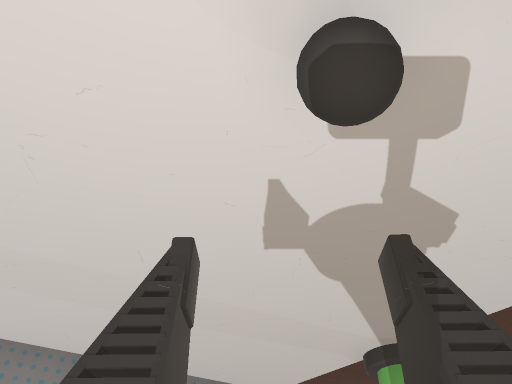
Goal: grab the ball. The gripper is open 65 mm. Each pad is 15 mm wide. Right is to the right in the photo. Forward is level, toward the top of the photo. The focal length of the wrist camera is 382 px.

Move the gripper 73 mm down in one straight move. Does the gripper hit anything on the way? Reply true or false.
true

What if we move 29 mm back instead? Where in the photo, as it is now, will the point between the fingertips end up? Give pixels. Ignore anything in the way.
[284, 288]

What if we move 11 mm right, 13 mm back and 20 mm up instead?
[322, 318]

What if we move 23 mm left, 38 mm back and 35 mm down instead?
[232, 230]

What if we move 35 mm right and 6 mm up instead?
[394, 263]

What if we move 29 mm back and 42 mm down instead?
[280, 207]

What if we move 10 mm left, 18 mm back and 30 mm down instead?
[261, 214]
